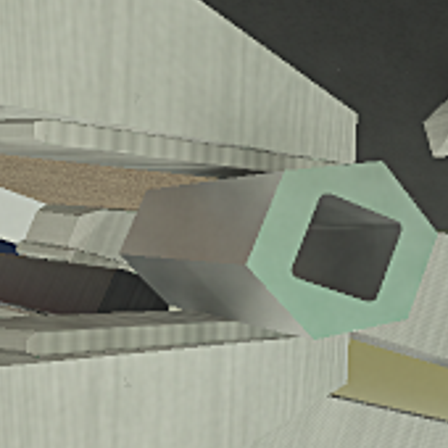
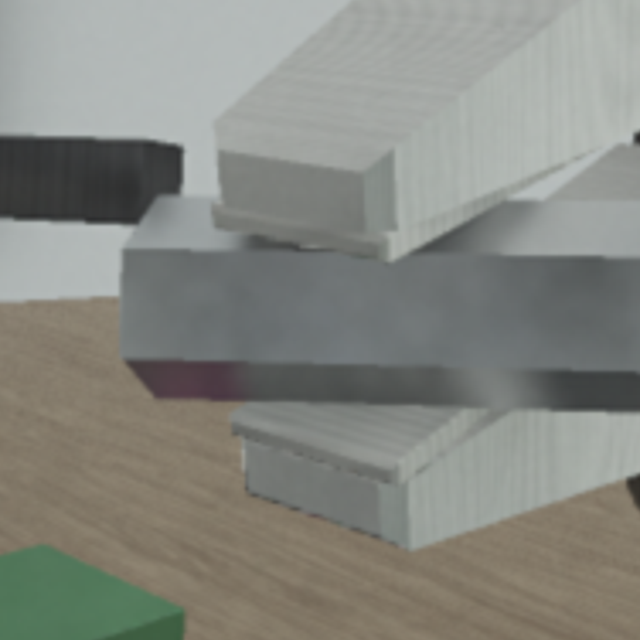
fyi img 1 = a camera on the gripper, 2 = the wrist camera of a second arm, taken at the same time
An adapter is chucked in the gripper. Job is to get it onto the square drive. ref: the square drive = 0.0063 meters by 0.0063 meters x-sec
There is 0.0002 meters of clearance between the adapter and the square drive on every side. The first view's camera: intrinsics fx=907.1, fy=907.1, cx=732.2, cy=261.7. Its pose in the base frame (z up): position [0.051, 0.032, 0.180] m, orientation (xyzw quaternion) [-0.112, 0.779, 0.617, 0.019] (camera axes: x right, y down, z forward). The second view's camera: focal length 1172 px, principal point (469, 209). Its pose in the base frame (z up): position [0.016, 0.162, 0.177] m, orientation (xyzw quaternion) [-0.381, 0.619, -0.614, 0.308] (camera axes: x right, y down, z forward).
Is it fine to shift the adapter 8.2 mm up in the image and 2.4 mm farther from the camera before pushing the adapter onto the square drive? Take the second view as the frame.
Not yet. Tilt the adapter's back end 8° closer to the camera, pivoting on its leading end. Then make that move, and push it straight on.
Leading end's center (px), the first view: (195, 242)
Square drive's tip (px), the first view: (136, 305)
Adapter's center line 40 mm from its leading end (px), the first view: (333, 247)
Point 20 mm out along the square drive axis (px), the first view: (218, 320)
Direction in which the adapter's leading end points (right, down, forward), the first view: [-0.70, -0.02, 0.72]
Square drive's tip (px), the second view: (162, 184)
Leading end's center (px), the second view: (152, 297)
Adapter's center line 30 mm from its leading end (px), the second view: (572, 305)
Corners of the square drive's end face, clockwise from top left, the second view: (143, 137), (185, 145), (180, 227), (138, 226)
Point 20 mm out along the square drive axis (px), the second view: (422, 194)
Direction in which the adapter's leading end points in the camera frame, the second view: [-0.99, -0.01, 0.10]
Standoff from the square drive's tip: 1.0 mm
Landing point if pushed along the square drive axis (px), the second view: (139, 296)
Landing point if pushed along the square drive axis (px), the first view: (191, 242)
